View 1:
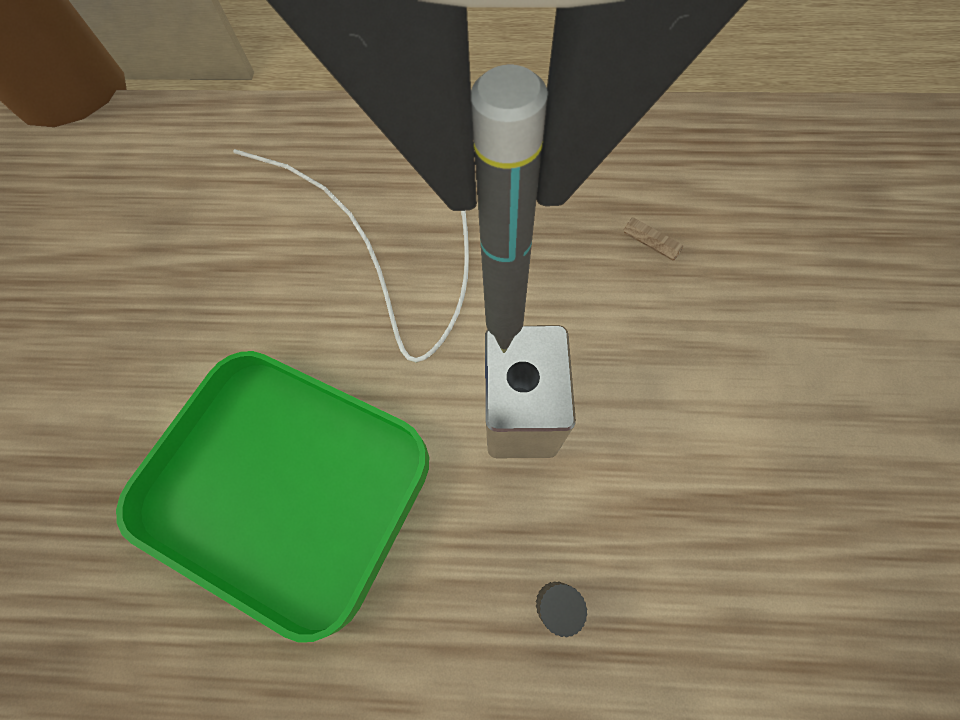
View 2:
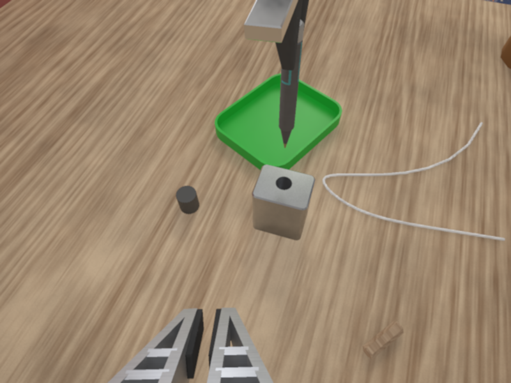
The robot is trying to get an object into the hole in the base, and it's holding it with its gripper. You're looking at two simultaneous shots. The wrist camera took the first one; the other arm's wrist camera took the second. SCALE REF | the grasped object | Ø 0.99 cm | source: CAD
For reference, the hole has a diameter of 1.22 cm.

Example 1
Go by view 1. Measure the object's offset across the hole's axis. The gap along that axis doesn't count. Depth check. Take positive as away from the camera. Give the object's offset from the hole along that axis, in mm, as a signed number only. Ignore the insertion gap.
-4

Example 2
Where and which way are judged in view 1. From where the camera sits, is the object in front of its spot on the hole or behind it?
in front

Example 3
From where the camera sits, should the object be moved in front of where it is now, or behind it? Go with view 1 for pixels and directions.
behind

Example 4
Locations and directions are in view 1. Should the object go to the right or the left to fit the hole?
It should go to the right.
